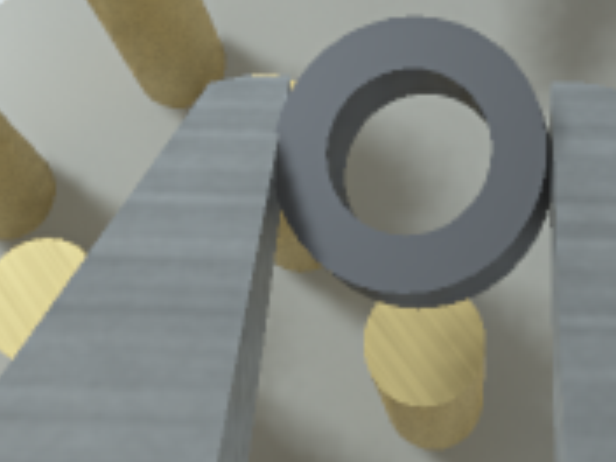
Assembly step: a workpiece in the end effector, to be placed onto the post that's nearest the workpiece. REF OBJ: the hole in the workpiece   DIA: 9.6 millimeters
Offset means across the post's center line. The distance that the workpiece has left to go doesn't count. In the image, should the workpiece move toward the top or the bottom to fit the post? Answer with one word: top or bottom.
bottom
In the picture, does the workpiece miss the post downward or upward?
It misses upward in the picture.
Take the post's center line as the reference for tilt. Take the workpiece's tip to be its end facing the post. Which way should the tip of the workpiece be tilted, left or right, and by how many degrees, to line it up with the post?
Left, 7.0 degrees
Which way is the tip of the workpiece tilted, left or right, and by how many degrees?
Right, 7.0 degrees
